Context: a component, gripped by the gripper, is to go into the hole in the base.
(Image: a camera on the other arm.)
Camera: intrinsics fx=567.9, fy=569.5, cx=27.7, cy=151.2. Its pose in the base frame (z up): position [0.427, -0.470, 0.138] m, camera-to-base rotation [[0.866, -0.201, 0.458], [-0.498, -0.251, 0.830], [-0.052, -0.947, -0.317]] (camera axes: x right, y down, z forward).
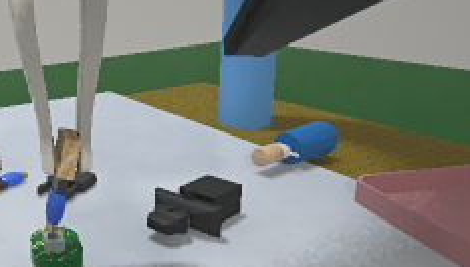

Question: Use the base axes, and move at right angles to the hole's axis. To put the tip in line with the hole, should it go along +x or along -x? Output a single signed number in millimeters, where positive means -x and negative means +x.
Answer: +0.8

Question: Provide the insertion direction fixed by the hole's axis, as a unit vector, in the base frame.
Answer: [0.00, 0.00, -1.00]

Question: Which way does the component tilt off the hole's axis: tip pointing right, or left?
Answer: Left

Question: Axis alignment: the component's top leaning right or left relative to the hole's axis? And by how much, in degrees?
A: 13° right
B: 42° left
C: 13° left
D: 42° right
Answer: A

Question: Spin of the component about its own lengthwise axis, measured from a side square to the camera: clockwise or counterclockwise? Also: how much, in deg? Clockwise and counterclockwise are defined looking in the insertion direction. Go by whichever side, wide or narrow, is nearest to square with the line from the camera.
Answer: Hard to tell from this view: probably between 27° clockwise and 38° counterclockwise. I'd look again from closer, or from another side.

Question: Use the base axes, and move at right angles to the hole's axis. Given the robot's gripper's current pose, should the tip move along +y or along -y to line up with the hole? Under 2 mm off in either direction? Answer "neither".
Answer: -y

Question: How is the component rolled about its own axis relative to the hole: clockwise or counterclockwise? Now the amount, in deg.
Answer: Can't tell exactly from this view: somewhere between 20° clockwise and 46° counterclockwise. A closer look or another angle would help.

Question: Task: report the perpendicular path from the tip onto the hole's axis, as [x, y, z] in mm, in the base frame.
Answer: [-0.8, -3.6, 0.0]

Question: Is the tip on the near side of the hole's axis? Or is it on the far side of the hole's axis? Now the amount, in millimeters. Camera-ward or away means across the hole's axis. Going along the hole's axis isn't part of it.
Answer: Unclear from this view: probably between 0.0 mm and 10.0 mm to the far side. I'd look again from closer, or from another side.

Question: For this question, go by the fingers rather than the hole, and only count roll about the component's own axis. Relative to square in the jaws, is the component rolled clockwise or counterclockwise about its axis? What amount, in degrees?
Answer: Unclear from this view: probably between 42° clockwise and 24° counterclockwise. A closer look or another angle would help.

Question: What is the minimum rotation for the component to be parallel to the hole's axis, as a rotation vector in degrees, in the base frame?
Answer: [-5, -12, 0]
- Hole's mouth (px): (53, 235)
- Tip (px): (50, 229)
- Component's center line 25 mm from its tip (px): (59, 184)
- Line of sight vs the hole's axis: 63°
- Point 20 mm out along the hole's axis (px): (51, 199)
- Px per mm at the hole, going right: 2.0
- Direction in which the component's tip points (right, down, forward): [-0.17, 0.94, 0.28]
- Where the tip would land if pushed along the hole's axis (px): (51, 232)
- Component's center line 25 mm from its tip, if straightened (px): (49, 184)
